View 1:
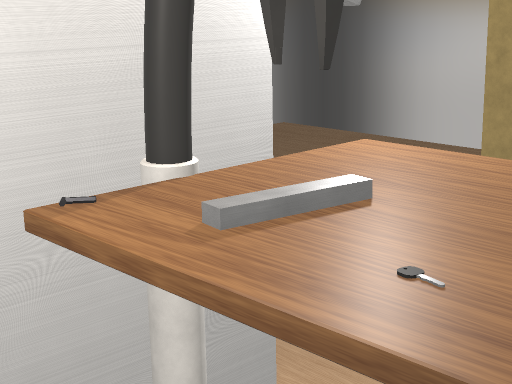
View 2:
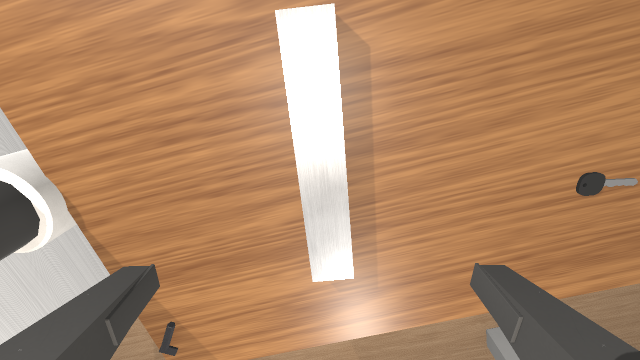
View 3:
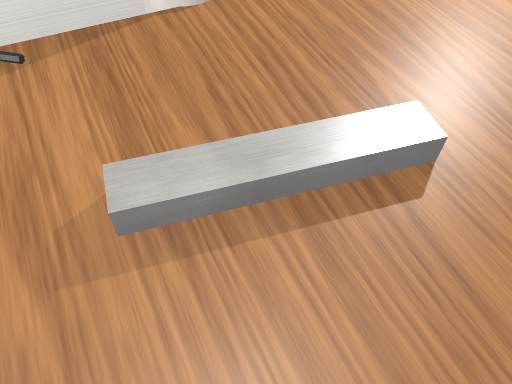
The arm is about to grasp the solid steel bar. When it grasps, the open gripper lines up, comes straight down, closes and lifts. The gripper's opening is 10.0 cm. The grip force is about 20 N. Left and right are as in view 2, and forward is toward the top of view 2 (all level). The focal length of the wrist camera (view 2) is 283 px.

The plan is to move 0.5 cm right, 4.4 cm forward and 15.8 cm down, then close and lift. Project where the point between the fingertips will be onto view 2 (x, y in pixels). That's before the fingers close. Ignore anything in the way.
(322, 91)

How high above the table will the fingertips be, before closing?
1.7 cm

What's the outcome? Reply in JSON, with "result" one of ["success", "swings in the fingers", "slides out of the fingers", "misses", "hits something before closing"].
{"result": "swings in the fingers"}

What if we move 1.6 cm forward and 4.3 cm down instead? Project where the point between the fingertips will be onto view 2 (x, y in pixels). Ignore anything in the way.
(315, 178)

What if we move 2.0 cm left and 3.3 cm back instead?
(261, 349)
